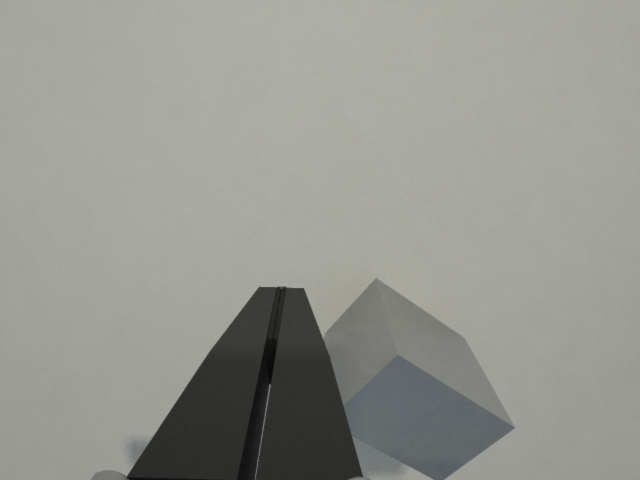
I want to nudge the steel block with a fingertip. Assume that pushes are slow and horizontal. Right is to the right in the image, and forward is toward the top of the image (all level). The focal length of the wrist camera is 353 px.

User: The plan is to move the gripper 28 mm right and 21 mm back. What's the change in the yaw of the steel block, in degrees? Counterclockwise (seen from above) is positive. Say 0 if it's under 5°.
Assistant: 0

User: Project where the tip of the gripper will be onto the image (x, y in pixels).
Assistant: (369, 359)

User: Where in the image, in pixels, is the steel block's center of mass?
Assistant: (405, 373)

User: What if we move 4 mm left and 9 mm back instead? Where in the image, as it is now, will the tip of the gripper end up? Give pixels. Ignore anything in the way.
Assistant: (272, 331)

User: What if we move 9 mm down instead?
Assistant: (285, 291)

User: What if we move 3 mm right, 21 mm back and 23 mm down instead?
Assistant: (298, 319)
